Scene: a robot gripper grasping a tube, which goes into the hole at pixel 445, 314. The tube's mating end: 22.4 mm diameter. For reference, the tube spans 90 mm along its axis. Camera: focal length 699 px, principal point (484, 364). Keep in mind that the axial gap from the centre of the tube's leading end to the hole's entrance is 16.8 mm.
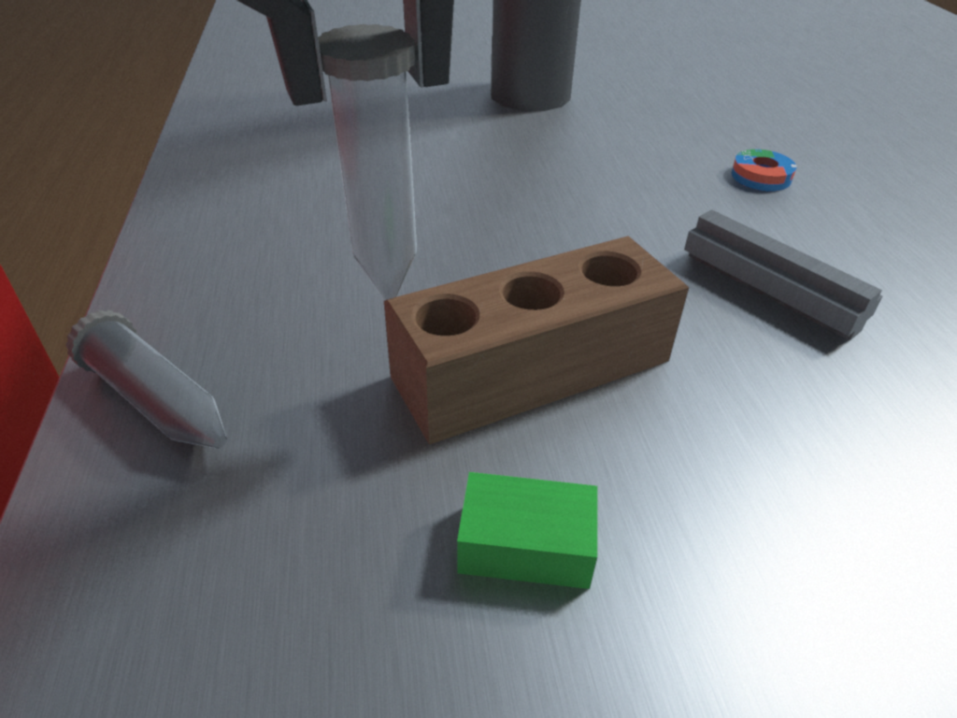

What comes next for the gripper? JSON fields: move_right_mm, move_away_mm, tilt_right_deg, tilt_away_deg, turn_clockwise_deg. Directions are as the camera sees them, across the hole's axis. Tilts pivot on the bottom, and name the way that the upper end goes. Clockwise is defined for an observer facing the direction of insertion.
{"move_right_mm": 21.2, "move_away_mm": 8.7, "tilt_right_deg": 1, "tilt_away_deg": 2, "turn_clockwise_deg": 0}

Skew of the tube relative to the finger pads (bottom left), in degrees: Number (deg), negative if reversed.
0
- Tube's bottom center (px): (389, 295)
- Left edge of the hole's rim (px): (415, 315)
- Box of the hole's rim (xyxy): [415, 295, 476, 333]
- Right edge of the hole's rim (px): (476, 312)
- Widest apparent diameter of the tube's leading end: 15 px
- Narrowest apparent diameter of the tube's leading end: 9 px
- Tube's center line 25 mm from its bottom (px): (383, 238)
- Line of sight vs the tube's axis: 52°
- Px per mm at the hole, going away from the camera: 1.6
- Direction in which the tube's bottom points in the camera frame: [-0.02, 0.71, 0.70]
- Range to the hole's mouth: 27.9 cm
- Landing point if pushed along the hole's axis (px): (392, 330)
